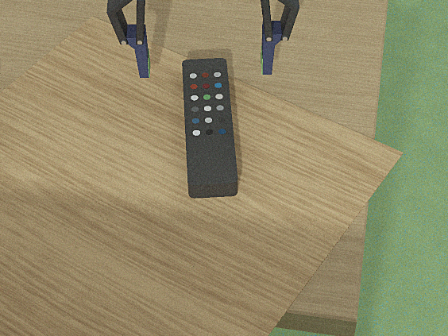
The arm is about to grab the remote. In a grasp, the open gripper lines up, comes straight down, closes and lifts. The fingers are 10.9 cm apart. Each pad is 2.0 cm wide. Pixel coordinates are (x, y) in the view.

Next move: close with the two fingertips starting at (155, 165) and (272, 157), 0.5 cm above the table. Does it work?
Yes
